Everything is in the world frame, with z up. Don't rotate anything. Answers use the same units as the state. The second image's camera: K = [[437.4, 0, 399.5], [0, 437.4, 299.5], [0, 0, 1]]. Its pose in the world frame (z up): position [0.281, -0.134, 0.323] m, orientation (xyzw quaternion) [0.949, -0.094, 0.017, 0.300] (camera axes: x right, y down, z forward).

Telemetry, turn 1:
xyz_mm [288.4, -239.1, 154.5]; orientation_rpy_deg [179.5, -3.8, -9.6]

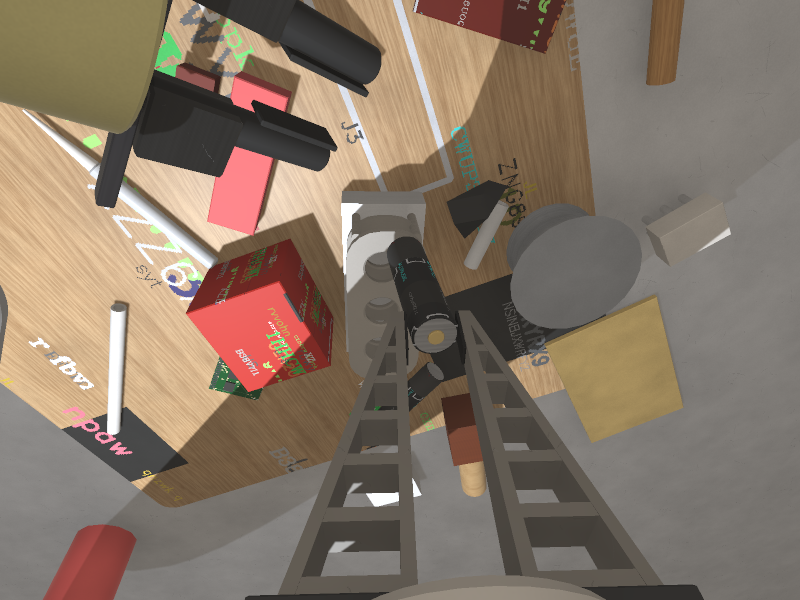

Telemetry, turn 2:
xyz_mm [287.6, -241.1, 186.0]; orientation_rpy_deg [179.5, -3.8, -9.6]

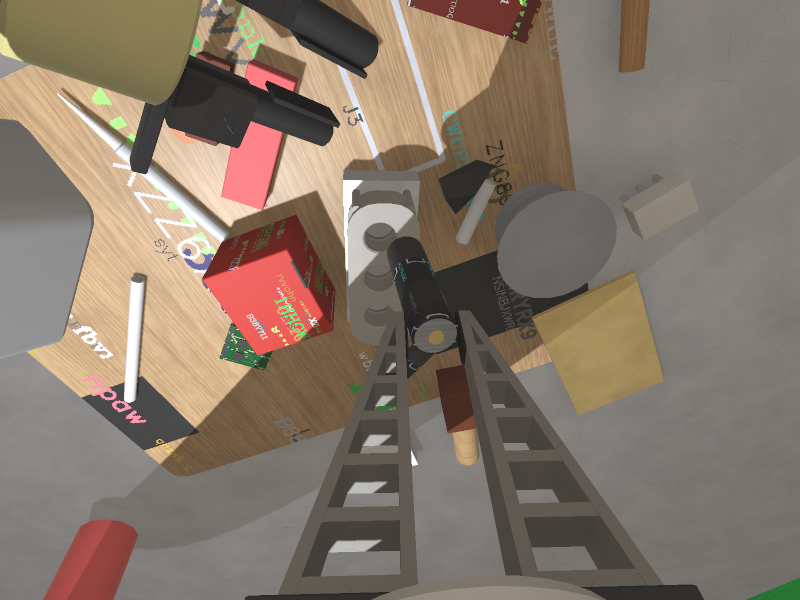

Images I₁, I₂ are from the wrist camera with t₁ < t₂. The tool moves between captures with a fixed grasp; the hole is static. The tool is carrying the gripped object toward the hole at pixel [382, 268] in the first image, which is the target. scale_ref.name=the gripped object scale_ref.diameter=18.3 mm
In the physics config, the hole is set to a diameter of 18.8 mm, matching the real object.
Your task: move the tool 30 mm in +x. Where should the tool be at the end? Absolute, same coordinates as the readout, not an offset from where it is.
[317.6, -241.1, 186.0]
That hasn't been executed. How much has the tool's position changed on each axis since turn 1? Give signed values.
[-0.8, -2.0, 31.5]
